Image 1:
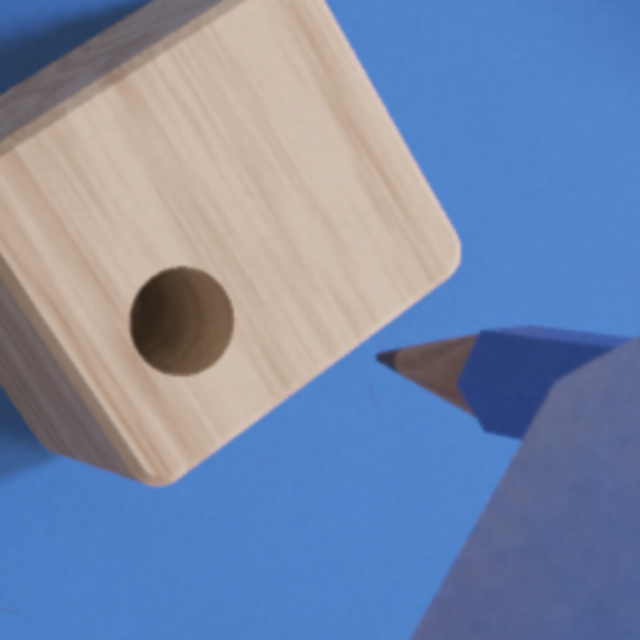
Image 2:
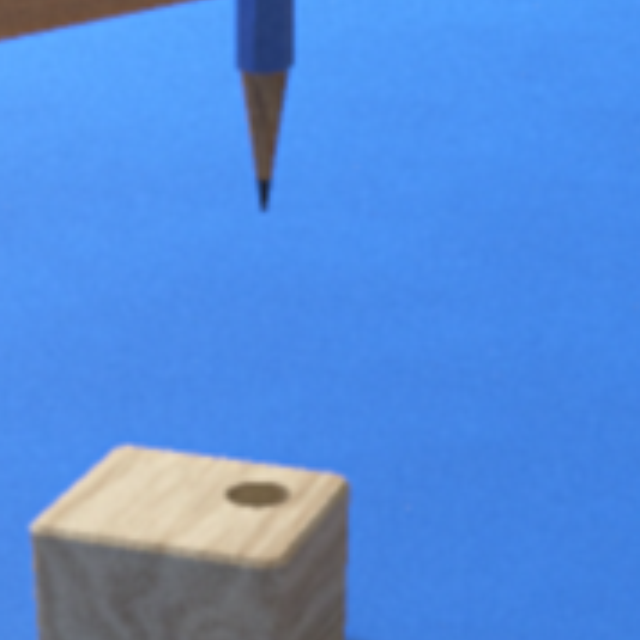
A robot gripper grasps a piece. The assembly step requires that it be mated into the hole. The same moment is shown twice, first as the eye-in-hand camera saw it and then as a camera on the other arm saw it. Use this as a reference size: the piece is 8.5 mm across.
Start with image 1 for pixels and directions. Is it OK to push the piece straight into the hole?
Yes. It's lined up and straight, so guide it straight in.
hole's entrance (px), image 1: [182, 321]
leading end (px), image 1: [379, 357]
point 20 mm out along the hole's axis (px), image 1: [264, 334]
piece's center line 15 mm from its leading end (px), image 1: [471, 372]
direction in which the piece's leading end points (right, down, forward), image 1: [-0.55, -0.09, 0.83]
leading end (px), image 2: [263, 212]
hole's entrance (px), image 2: [258, 494]
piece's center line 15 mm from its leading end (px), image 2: [264, 106]
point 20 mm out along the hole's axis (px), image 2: [258, 374]
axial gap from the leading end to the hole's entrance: 45.0 mm
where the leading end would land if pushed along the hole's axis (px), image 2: [262, 495]
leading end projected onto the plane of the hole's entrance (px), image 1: [174, 324]
